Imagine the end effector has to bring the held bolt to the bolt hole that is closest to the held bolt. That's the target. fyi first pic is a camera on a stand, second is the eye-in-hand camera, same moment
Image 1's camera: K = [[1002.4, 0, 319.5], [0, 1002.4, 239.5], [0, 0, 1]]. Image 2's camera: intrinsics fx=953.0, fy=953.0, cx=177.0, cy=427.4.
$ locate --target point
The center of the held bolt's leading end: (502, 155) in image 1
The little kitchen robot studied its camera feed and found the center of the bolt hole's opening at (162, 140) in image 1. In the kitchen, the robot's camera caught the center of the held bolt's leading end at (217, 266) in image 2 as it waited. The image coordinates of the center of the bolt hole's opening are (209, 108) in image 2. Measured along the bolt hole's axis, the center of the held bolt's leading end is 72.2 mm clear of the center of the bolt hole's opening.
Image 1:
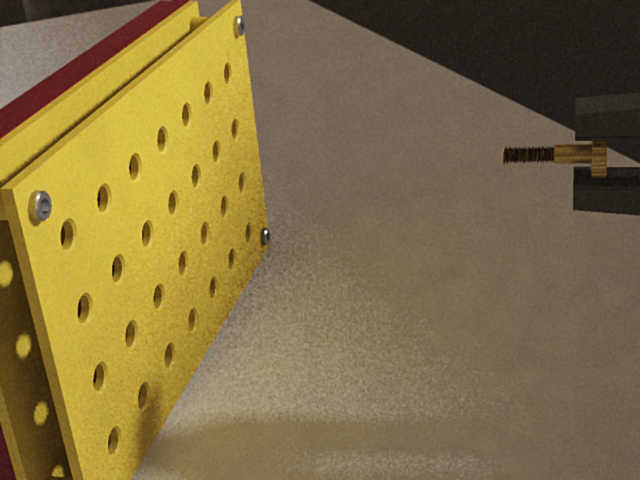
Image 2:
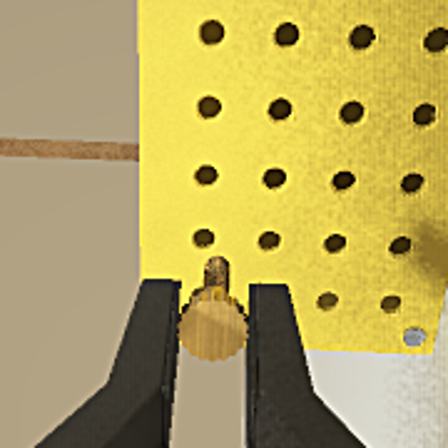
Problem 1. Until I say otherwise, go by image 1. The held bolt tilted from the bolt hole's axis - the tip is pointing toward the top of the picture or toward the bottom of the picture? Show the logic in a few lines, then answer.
Tip at (502, 155)
10 mm back along its center line: (553, 154)
If it were straight, that would be at (553, 155)
The difference has a component of 1.3 px toward the top of the picture
At about 5.08 px/mm, that's 1.3 / 5.08 = 0.3 mm
Its back end leans asin(0.3 / 10) = 2° that way, so its tip points toward the bottom of the picture
Answer: Down
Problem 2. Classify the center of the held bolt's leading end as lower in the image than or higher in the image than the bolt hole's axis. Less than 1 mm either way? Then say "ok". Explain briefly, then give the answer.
Tip at (502, 155), bolt hole at (162, 140)
Gap along the axis ≈ 72.2 mm
Pushed straight in, it lands at (166, 153)
Its miss has a component of 12.7 px toward the bottom of the picture
Scale that way ≈ 4.64 px/mm
Offset = 12.7 / 4.64 = 2.7 mm
Answer: Lower
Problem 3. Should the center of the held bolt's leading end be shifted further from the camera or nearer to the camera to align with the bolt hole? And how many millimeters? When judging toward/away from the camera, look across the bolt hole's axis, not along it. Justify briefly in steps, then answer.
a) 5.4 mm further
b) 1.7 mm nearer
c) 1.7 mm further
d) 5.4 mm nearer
Image 1: tip at (502, 155), bolt hole at (162, 140)
Image 2: tip at (217, 266), bolt hole at (209, 108)
Let g be the gap along the axis, d the offset away from image 1's camera, and s the offset downward in image 1
s ≈ 2.7 mm
In image 1 it looks 67.1 mm out along the axis: 0.92 g + 0.39 d = 67.1
In image 2 it looks 22.5 mm out along the axis: 0.32 g - 0.89 d + 0.32 s = 22.5
Solving: g = 72.2 mm, d = 1.7 mm
Answer: b
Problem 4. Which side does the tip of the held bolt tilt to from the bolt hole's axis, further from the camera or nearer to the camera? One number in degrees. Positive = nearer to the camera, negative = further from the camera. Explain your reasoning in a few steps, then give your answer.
If it were straight, the held bolt would be seen about 86° from end-on
It's seen about 88° from end-on
Its back end leans 88 - 86 = 2° further from the camera, so its tip points nearer to the camera
Answer: 2
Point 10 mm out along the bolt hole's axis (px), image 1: (206, 140)
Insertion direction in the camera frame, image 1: [-0.97, -0.03, 0.24]
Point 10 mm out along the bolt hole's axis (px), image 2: (208, 125)
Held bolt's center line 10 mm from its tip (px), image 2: (215, 297)
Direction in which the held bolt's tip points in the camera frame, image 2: [0.07, -0.57, 0.82]
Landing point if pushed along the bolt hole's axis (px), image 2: (224, 106)
